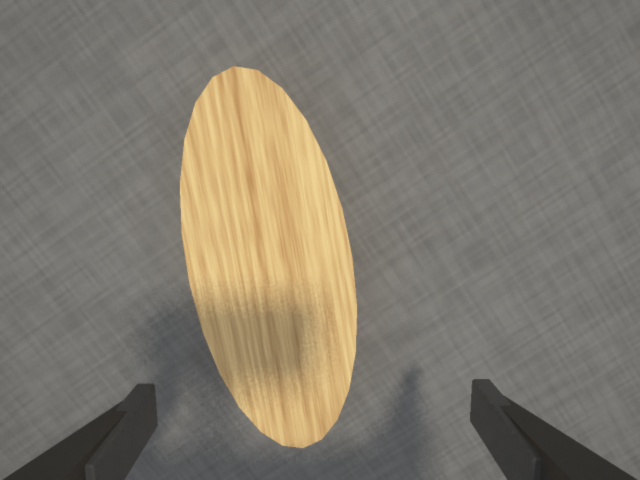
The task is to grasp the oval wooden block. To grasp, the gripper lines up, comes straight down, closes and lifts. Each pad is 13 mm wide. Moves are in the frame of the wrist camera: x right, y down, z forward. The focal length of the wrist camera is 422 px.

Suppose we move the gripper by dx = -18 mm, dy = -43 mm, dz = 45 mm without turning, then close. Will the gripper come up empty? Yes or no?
No

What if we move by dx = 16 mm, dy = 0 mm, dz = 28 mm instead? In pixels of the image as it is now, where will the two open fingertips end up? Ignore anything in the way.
(225, 377) and (485, 373)

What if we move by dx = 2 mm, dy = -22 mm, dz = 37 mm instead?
(195, 317) and (442, 314)

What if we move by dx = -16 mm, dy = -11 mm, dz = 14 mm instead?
(126, 358) and (412, 355)

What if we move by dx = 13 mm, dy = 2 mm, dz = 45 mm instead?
(226, 369) and (463, 365)

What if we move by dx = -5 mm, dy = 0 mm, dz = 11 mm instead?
(155, 393) and (446, 389)

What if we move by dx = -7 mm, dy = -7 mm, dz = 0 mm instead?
(136, 383) and (450, 378)
